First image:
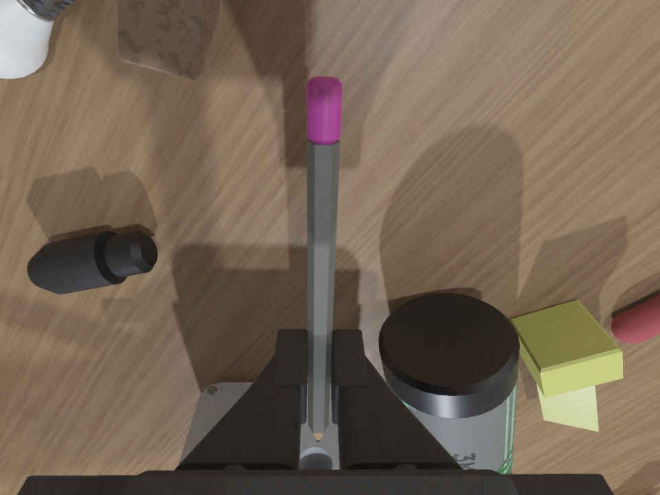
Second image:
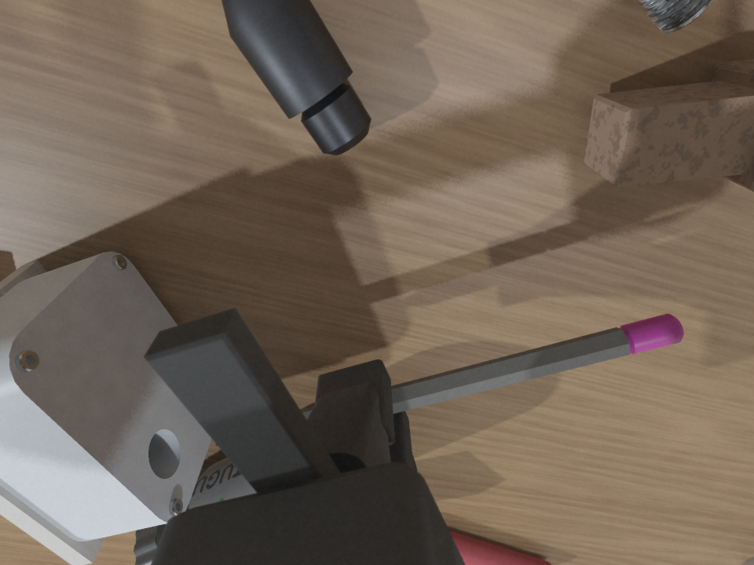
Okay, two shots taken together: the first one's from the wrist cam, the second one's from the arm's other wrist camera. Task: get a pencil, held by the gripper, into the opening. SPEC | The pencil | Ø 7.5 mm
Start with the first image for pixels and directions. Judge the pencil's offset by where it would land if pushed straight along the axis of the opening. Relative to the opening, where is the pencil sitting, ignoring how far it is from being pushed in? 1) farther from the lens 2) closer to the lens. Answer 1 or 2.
2

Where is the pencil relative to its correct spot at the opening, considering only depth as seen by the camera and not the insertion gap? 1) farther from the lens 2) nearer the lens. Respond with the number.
2

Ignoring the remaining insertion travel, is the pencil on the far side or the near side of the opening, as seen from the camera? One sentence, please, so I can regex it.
It is on the near side.

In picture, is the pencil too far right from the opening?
Yes

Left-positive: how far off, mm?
-1 mm

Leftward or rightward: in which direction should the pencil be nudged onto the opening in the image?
Leftward
